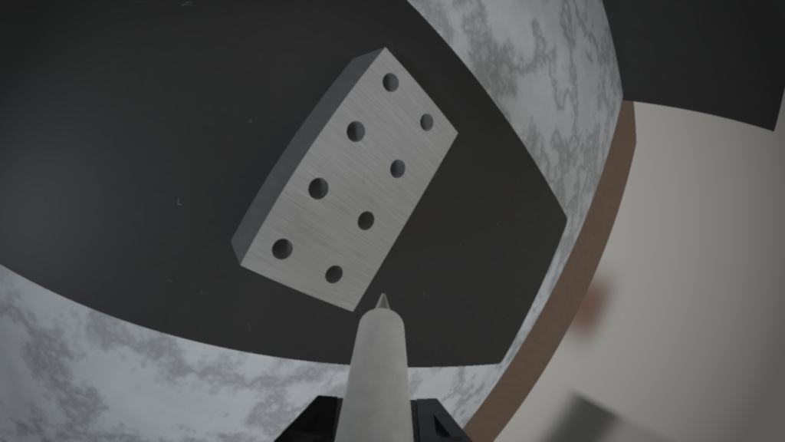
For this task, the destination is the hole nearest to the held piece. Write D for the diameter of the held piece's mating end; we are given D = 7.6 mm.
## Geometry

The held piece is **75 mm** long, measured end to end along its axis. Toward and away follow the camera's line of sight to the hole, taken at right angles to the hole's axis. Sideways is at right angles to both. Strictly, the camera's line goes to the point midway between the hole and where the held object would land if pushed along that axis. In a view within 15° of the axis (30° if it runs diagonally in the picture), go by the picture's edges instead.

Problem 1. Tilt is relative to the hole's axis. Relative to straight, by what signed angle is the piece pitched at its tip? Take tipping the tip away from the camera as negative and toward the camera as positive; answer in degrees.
-32.7°
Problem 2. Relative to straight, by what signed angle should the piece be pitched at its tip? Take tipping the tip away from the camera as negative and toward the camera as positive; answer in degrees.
+32.7°
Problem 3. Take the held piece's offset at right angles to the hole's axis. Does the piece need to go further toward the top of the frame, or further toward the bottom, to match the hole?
Further toward the bottom
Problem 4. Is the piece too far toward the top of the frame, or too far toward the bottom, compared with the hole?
Too far toward the top
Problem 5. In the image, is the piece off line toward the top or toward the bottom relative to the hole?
Toward the top
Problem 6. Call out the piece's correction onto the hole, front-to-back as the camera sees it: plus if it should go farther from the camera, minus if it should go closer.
-1.8 mm
